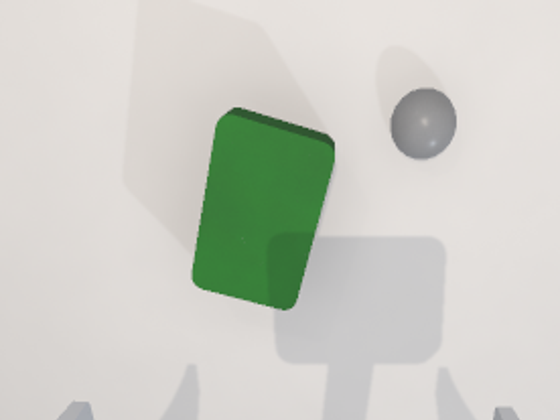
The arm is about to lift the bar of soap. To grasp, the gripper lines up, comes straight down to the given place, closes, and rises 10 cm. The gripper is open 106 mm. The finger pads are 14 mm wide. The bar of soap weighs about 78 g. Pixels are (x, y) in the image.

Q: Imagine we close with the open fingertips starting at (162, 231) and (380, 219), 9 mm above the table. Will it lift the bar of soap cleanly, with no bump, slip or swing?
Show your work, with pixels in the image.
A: Way in: clear.
The fingers overlap it by 15 mm from their tips.
Width at the pads: 57 mm
Once gripped, the pads press on it about 15° from head-on.
Weight: about 78 g
Center of mass: (262, 213), 7 mm horizontally from the middle of where it's gripped
The pads can hold that.
Answer: Yes.
